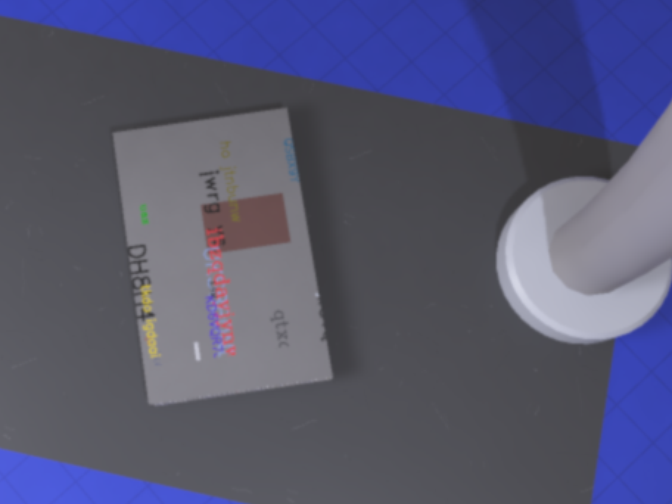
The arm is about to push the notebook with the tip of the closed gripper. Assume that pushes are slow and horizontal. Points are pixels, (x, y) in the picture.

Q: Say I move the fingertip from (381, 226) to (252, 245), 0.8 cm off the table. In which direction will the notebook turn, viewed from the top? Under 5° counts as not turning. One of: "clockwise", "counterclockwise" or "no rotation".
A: no rotation
